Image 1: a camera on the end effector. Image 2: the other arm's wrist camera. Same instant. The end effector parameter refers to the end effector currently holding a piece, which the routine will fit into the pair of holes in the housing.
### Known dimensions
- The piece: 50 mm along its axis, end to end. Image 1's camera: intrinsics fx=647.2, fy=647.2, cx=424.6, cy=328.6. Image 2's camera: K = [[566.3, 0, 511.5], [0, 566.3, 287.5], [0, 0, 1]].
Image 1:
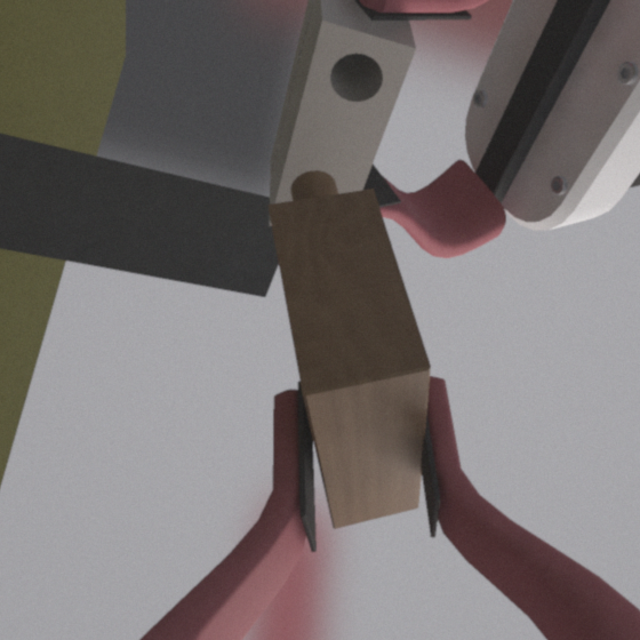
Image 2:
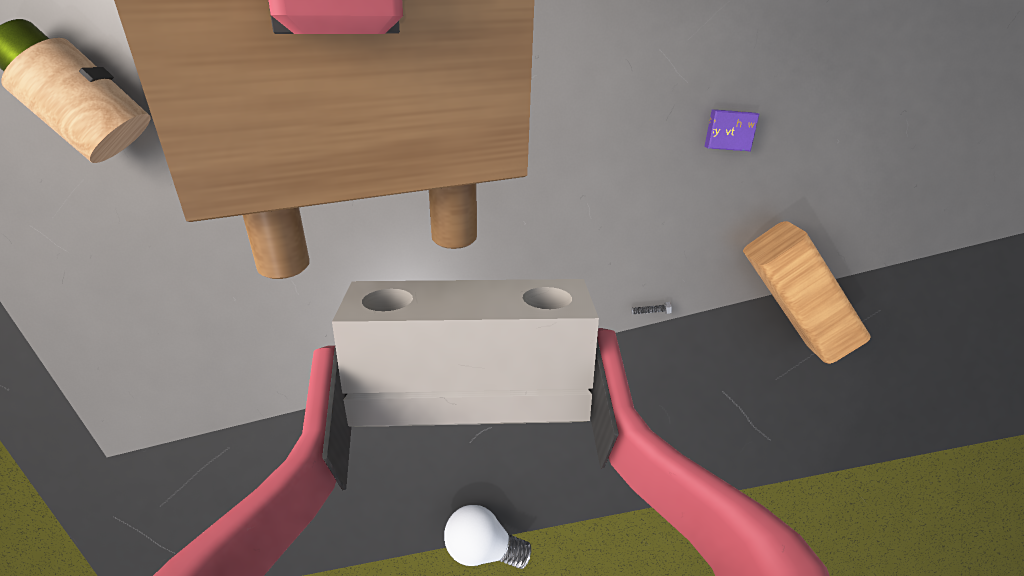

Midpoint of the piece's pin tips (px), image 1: (320, 242)
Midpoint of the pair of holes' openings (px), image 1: (334, 146)
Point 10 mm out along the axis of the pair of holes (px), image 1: (337, 179)
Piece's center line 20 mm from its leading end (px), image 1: (338, 319)
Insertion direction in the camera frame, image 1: [-0.13, -0.78, 0.61]
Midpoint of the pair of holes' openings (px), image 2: (467, 298)
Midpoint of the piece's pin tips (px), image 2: (373, 252)
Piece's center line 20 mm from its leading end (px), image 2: (359, 142)
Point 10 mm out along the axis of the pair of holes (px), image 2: (466, 248)
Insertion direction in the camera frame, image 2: [-0.01, 0.90, 0.43]
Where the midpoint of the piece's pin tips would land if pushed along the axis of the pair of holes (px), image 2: (378, 301)
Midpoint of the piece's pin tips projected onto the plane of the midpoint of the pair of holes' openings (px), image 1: (318, 210)
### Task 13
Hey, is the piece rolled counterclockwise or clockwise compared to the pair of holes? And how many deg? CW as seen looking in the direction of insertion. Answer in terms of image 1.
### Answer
19° counterclockwise
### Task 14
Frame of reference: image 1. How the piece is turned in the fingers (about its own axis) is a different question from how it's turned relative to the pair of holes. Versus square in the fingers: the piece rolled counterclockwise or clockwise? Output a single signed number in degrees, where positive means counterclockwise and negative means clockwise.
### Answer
0
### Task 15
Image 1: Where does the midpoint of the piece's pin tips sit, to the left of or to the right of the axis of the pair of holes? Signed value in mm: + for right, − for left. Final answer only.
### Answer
-4
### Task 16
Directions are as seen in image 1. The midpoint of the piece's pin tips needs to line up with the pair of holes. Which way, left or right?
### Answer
Right
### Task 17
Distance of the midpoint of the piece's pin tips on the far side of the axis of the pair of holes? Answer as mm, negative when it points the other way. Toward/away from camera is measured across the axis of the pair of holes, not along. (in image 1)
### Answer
16
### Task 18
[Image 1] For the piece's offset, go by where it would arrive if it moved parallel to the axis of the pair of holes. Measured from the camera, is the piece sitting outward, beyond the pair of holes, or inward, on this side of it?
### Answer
Outward
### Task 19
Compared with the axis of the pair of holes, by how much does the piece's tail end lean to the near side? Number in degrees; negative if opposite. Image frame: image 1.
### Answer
-2
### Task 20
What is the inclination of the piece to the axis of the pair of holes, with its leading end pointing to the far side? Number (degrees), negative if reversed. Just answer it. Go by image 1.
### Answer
-2
